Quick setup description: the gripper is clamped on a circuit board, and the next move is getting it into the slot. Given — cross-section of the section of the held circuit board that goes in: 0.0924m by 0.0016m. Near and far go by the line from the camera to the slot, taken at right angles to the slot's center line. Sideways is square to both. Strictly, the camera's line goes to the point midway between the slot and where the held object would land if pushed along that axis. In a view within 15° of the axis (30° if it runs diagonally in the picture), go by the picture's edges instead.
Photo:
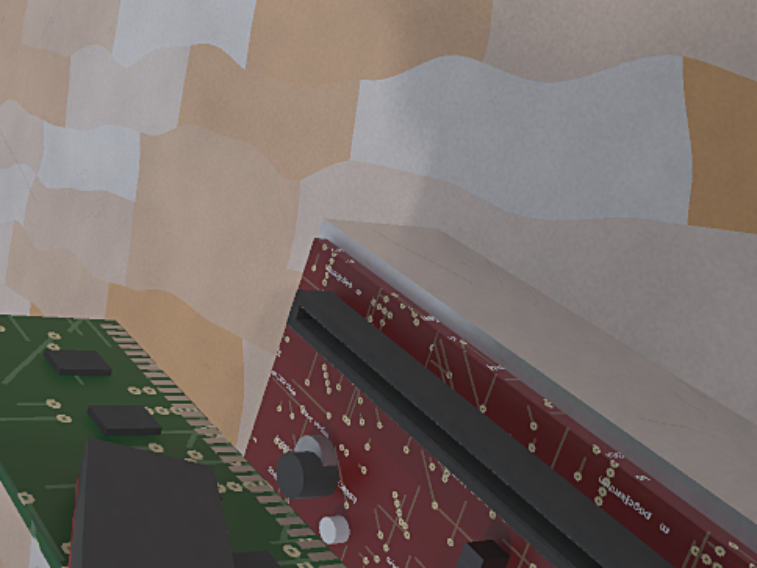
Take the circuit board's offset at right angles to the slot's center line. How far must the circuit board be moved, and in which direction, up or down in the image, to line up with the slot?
2.3 mm down
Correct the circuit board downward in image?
Yes
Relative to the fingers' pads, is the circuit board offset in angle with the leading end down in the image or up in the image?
down
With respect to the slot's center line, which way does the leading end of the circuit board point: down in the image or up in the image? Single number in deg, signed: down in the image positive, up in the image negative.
0
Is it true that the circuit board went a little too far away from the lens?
Yes
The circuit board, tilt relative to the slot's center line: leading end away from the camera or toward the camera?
away
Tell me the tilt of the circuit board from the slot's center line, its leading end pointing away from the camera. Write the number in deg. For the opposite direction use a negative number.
3
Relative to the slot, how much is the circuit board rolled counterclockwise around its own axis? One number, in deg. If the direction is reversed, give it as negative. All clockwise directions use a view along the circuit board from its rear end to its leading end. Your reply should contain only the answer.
1
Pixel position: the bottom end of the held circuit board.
[290, 513]
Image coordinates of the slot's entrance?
[526, 514]
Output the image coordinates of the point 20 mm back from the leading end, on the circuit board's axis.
[149, 524]
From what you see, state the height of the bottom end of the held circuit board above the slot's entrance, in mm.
20.1
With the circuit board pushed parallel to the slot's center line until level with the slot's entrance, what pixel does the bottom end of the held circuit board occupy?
[416, 502]
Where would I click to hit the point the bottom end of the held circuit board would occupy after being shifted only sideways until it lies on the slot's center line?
[393, 527]
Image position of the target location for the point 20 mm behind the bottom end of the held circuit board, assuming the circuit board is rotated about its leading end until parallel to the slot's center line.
[144, 526]
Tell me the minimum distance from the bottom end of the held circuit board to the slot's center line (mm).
17.1
